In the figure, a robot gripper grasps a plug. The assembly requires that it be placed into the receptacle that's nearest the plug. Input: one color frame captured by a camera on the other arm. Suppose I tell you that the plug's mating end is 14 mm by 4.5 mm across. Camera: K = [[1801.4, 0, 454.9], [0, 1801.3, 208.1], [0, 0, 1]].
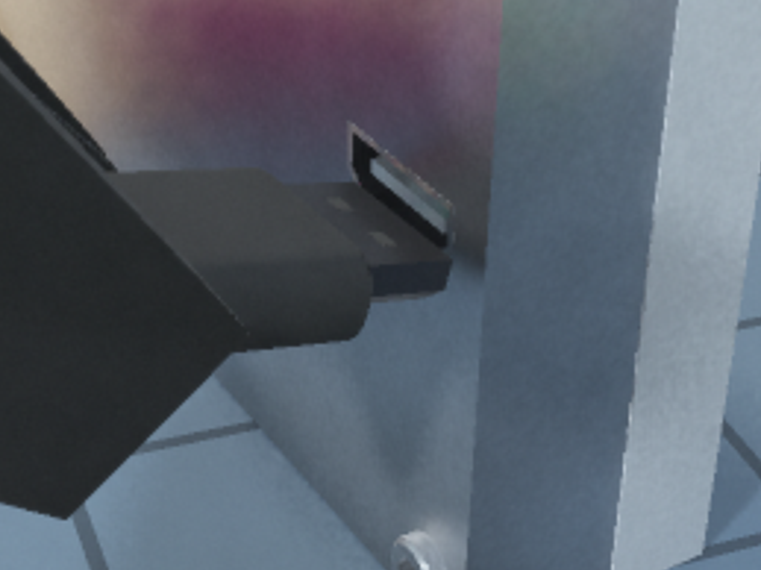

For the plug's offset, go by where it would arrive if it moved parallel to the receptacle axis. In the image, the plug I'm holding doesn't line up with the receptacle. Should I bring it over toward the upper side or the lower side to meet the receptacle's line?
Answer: upper
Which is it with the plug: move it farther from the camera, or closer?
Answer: Move it farther from the camera, 1 mm.
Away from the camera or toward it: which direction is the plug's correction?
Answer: Away from the camera.
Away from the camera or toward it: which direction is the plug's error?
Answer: Toward the camera.
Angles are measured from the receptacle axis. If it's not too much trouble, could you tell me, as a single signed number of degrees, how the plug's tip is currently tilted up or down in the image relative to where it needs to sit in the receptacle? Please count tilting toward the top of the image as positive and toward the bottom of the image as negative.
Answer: -10.1°
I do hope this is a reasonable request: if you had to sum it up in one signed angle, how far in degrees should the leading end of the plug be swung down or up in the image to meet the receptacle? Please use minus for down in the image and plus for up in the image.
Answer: +10.1°
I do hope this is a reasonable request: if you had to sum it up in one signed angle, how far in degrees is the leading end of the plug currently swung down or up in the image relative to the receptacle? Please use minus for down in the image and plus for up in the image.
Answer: -10.1°
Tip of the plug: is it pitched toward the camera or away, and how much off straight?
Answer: Away, 9.9°
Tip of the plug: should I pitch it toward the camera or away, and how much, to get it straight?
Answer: Toward, 9.9°
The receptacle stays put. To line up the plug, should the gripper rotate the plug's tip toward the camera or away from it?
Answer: Rotate the tip 9.9° toward the camera.
